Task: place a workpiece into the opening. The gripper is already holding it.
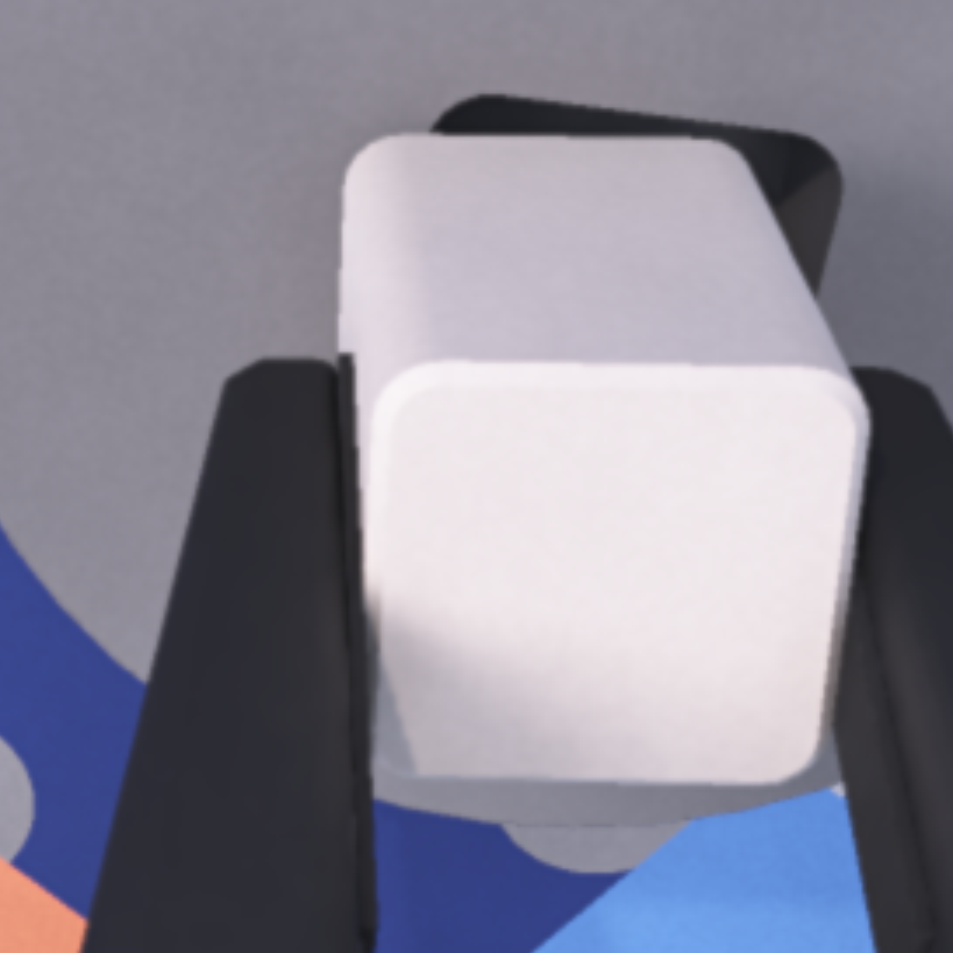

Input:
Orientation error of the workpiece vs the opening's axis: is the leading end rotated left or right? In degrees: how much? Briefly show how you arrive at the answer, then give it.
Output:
Leading end at [537, 316]
30 mm back along its center line: [602, 565]
If it were straight, that would be at [602, 565]
The difference has a component of 0.0 px left
At about 19.45 px/mm, that's 0.0 / 19.45 = 0.0 mm
Its tail end leans asin(0.0 / 30) = 0° that way
So: 0 deg
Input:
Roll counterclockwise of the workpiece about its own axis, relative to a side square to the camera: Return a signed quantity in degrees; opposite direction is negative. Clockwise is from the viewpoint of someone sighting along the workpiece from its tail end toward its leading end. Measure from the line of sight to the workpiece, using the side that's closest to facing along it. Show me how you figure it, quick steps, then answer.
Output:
Across its leading end, its midline runs from [352, 313] to [723, 319]
Square to the camera, that would run from [358, 361] to [720, 271]
So it's rolled about 17° clockwise
So: -17
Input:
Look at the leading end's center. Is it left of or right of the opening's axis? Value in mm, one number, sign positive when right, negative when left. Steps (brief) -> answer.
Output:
Leading end at [537, 316], opening at [604, 304]
Gap along the axis ≈ 0.1 mm
Pushed straight in, it lands at [537, 315]
Its miss has a component of 67.7 px left
Scale that way ≈ 16.23 px/mm
Offset = 67.7 / 16.23 = 4.2 mm
So: -4.2
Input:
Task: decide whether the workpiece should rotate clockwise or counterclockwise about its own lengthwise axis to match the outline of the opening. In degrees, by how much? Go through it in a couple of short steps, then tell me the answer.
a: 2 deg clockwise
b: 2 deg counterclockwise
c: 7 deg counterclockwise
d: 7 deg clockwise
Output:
Across its leading end, its midline runs from [352, 313] to [723, 319]
Matched to the opening, that would run from [354, 293] to [720, 339]
So it's rolled about 7° counterclockwise
So: d
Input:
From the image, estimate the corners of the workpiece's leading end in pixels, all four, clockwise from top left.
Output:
[359, 142], [741, 147], [707, 482], [345, 476]
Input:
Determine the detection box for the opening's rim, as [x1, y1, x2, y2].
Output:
[366, 86, 856, 509]
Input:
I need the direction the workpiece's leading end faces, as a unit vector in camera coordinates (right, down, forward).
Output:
[0.02, -0.39, 0.92]
